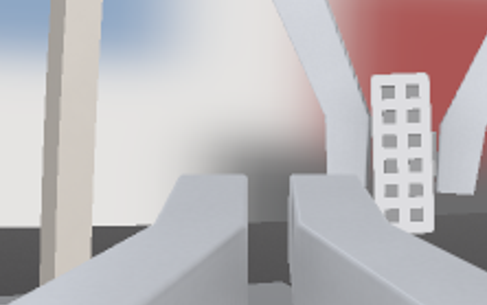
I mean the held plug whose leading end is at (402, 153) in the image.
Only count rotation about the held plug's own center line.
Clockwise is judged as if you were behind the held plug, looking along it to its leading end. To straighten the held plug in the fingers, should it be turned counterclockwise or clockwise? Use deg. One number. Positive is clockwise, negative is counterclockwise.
-6
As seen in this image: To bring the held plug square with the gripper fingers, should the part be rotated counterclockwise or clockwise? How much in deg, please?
Clockwise, 6 degrees
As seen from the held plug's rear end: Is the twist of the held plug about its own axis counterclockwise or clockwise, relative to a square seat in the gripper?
Clockwise
